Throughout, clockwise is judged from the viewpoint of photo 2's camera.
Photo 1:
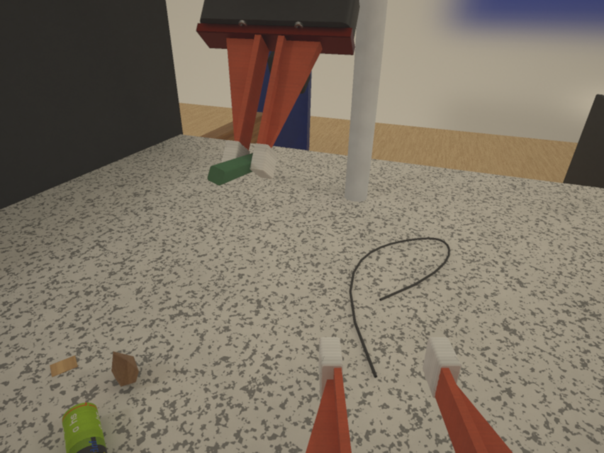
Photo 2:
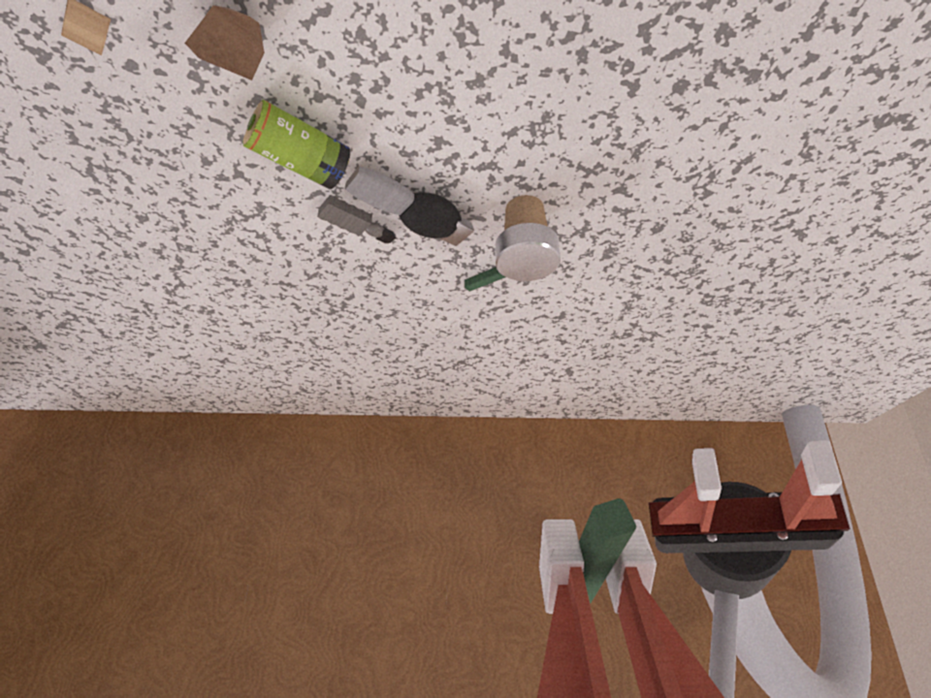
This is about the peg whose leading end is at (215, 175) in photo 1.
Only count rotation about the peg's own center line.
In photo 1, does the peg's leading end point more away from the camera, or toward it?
toward
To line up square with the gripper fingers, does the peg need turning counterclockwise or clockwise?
clockwise
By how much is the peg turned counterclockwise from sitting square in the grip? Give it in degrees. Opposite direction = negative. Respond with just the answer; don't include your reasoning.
+17.4
